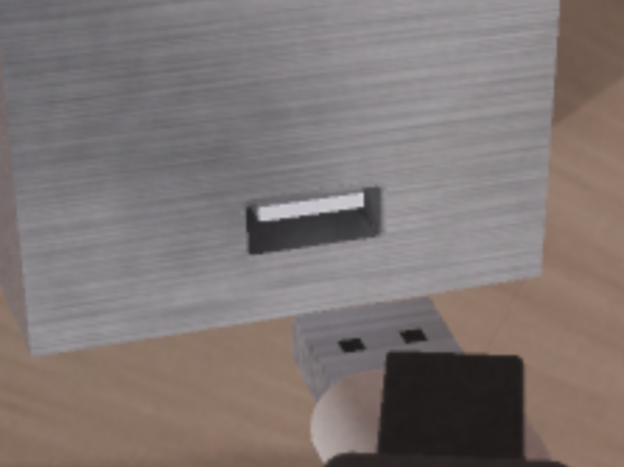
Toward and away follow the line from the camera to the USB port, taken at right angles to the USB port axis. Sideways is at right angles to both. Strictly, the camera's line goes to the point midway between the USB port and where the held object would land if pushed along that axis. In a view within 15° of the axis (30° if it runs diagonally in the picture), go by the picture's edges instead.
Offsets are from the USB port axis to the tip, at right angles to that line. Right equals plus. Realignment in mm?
2 mm

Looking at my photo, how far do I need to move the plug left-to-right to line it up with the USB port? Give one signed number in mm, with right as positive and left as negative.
+2 mm

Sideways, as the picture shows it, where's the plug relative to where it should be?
Too far left

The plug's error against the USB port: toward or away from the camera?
Away
